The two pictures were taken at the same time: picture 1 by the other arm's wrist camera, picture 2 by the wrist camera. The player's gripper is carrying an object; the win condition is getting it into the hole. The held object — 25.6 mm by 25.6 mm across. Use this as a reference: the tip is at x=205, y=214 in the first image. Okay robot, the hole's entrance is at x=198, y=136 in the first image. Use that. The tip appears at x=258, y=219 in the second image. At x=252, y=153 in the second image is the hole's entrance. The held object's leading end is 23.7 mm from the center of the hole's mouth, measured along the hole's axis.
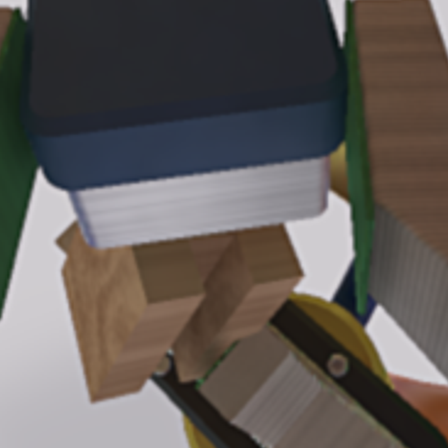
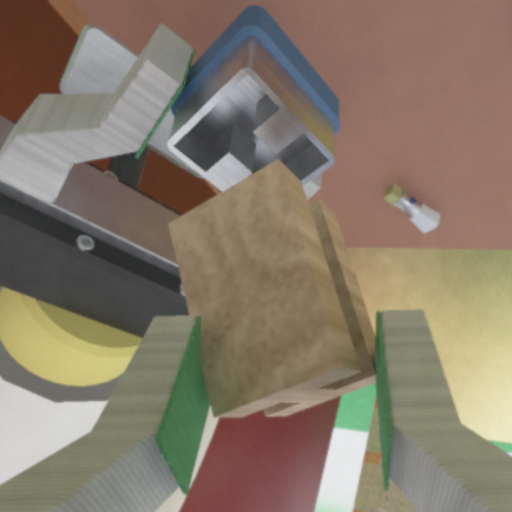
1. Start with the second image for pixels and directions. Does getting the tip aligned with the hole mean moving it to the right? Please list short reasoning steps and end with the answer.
Tip at x=258, y=219, hole at x=252, y=153
Gap along the axis ≈ 23.7 mm
Pushed straight in, it lands at x=266, y=147
Its miss has a component of 12.9 px to the right
Scale that way ≈ 4.35 px/mm
Offset = 12.9 / 4.35 = 3.0 mm
Answer: no
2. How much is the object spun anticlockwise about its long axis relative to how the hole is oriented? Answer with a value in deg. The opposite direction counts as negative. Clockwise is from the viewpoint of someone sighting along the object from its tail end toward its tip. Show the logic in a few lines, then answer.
Across its tip, its midline runs from x=210, y=245 to x=310, y=191
Matched to the hole, that would run from x=219, y=249 to x=303, y=185
So it's rolled about 12° clockwise
Answer: -12
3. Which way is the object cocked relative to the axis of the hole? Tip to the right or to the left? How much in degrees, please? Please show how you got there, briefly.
Tip at x=258, y=219
30 mm back along its center line: x=296, y=351
If it were straight, that would be at x=245, y=340
The difference has a component of 54.2 px to the right
At about 5.41 px/mm, that's 54.2 / 5.41 = 10.0 mm
Its tail end leans asin(10.0 / 30) = 19° that way, so its tip points to the left
Answer: left, 19 degrees
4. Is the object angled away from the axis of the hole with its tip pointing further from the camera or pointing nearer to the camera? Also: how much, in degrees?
nearer, 12 degrees
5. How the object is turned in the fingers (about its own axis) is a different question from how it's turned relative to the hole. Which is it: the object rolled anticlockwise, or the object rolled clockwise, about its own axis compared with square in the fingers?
anticlockwise
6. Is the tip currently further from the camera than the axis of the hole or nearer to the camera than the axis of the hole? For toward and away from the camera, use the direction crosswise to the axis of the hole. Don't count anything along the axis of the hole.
nearer
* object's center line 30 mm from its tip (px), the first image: x=154, y=300
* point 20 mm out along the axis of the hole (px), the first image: x=211, y=220
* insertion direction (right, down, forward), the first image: [-0.02, -0.64, -0.77]
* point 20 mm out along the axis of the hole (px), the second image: x=245, y=212
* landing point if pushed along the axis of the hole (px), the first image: x=188, y=115
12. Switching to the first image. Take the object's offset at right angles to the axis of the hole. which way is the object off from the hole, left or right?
left
